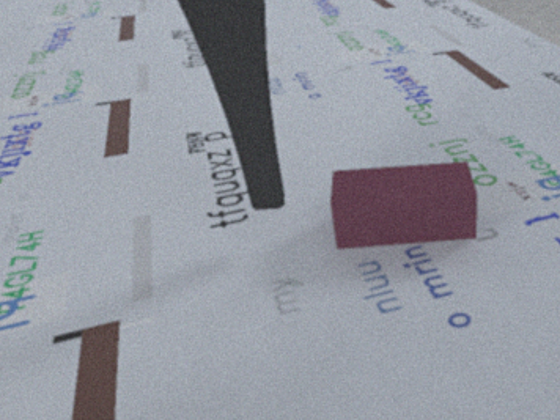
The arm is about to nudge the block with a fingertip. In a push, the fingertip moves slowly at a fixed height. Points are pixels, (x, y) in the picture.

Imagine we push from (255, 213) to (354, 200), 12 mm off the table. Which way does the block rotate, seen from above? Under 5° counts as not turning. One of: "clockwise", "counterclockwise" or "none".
none
